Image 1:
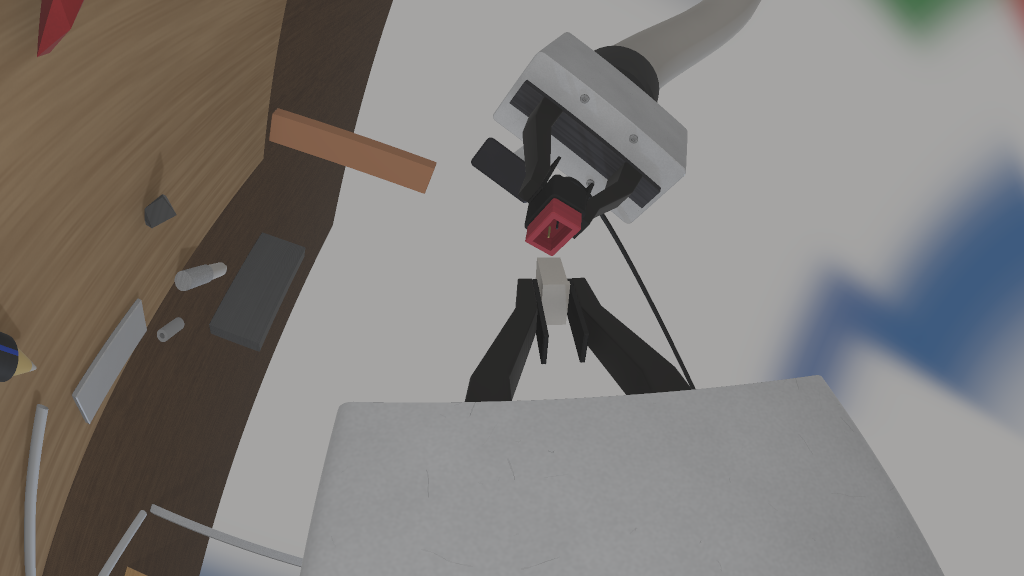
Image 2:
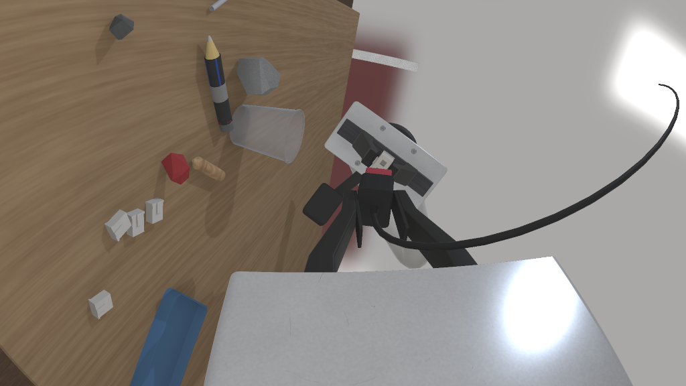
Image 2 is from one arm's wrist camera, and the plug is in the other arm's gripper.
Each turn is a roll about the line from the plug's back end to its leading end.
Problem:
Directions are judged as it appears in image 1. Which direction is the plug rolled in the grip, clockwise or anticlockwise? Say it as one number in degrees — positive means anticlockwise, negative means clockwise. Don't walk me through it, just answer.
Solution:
0

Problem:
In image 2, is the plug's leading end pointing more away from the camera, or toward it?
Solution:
Toward
